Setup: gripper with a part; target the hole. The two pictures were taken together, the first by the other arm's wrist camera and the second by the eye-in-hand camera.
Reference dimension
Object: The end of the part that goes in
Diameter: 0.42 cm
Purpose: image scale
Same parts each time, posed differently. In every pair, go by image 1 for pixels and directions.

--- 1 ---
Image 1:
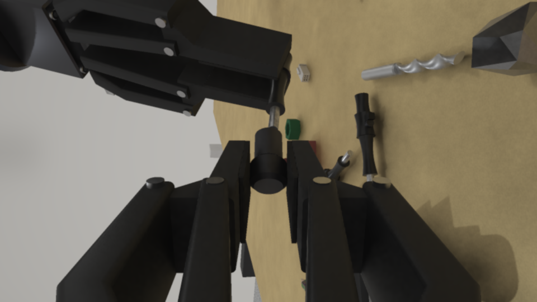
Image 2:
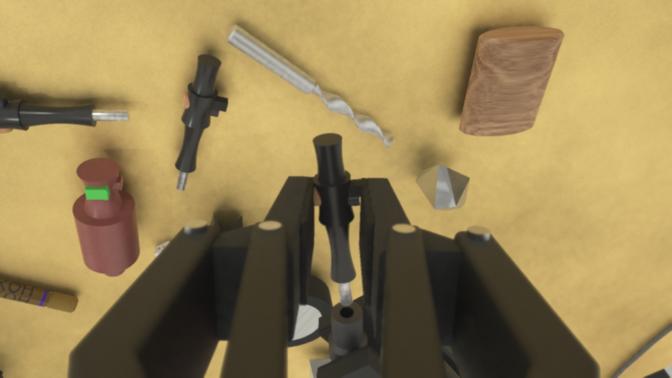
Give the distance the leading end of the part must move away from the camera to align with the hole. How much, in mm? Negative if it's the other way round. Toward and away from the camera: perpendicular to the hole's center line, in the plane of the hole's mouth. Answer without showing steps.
0.0
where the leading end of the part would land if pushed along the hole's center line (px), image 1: [273, 135]
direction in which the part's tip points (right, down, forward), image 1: [-0.09, 0.75, -0.65]

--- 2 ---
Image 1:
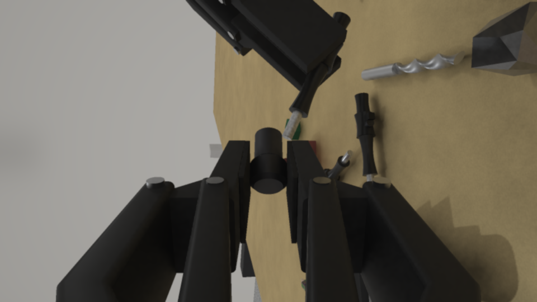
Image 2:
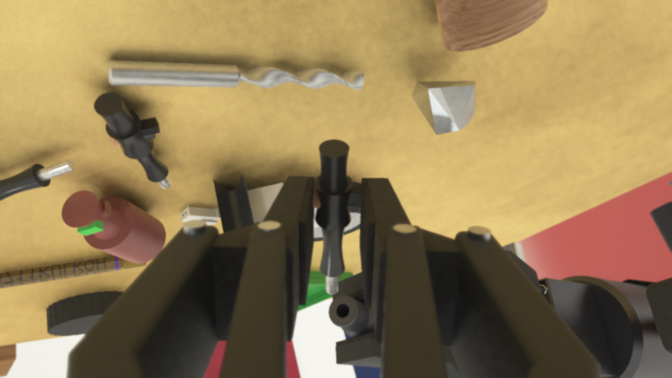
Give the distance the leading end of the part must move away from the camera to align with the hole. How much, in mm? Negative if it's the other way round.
-3.2
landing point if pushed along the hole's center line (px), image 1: [286, 140]
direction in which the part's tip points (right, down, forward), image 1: [-0.41, 0.88, -0.22]
